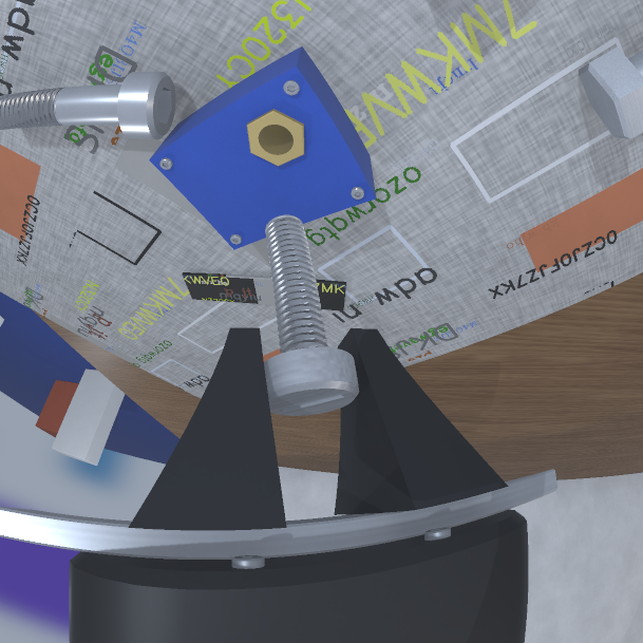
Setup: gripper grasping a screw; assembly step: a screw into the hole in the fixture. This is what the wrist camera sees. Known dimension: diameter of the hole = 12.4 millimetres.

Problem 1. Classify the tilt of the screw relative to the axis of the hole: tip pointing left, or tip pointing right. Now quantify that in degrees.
Left, 16°
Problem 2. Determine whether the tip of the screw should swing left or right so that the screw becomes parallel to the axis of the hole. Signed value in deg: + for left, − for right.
-16
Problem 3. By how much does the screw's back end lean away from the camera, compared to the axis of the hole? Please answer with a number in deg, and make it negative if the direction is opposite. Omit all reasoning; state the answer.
3
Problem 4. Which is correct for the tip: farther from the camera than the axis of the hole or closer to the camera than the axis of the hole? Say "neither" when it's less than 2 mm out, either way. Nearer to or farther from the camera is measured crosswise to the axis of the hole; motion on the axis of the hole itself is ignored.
Farther
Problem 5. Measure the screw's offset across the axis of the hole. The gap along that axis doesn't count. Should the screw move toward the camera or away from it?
toward
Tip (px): (284, 228)
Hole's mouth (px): (275, 140)
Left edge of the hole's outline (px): (258, 136)
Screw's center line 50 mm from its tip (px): (308, 389)
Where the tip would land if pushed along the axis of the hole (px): (295, 170)
